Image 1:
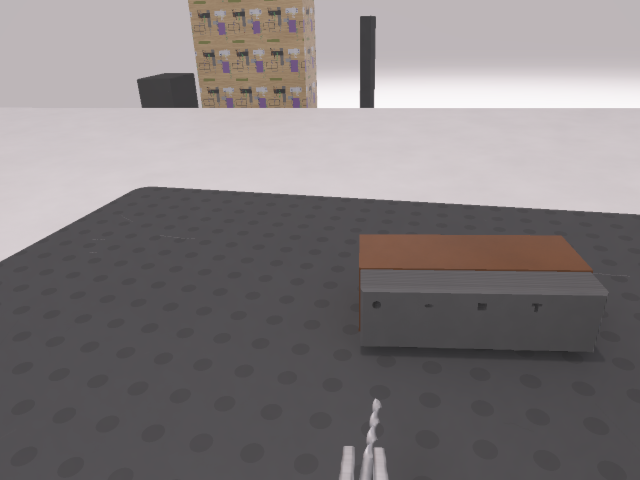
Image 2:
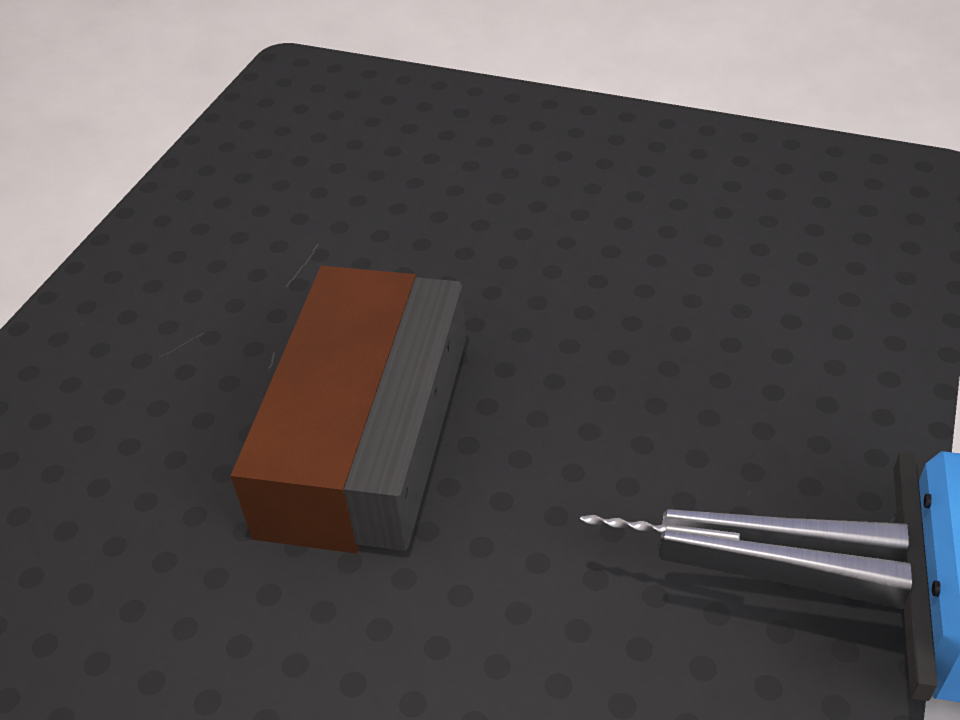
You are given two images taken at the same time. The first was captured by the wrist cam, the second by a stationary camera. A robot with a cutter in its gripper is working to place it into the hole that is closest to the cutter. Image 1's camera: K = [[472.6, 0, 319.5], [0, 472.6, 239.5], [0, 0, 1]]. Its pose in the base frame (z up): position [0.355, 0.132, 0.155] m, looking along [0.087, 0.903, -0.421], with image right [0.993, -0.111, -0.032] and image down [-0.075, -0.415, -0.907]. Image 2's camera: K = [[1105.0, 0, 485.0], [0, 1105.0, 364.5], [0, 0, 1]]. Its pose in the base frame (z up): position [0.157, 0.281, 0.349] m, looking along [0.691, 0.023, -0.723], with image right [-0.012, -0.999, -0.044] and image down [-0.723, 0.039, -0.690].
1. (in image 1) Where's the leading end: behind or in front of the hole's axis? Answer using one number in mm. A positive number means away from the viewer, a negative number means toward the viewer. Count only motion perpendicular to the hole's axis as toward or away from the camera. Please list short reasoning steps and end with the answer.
Image 1: leading end at [377, 402], hole at [376, 304]
Image 2: leading end at [581, 518], hole at [406, 493]
Let g be the gap along the axis, d the offset away from image 1's camera, and s the offset to the right in image 1
s ≈ -1.1 mm
In image 1 it looks 34.8 mm out along the axis: 0.54 g + 0.84 d = 34.8
In image 2 it looks 62.1 mm out along the axis: 0.98 g + 0.18 d + 0.12 s = 62.1
Solving: g = 63.4 mm, d = 0.7 mm
Final answer: 0.7
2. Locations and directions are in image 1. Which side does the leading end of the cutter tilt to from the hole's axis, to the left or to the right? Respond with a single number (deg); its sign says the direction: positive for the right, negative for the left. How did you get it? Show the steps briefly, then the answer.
Leading end at [377, 402]
30 mm back along its center line: [368, 460]
If it were straight, that would be at [380, 474]
The difference has a component of 11.6 px to the left
At about 3.33 px/mm, that's 11.6 / 3.33 = 3.5 mm
Its rear end leans asin(3.5 / 30) = 7° that way, so its leading end points to the right
Final answer: 7
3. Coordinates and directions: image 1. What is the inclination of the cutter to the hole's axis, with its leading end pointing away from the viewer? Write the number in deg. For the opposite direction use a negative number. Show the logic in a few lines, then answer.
Leading end at [377, 402]
30 mm back along its center line: [368, 460]
If it were straight, that would be at [380, 474]
The difference has a component of 12.2 px toward the viewer
At about 2.34 px/mm, that's 12.2 / 2.34 = 5.2 mm
Its rear end leans asin(5.2 / 30) = 10° that way, so its leading end points away from the viewer
Final answer: 10
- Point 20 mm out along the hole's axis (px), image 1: [377, 329]
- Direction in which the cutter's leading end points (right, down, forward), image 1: [0.21, -0.26, 0.94]
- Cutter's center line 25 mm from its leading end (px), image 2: [651, 527]
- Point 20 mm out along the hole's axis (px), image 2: [460, 499]
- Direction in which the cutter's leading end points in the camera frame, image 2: [-0.93, -0.07, 0.36]
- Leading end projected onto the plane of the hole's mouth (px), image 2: [405, 496]
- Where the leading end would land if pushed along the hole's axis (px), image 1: [374, 305]
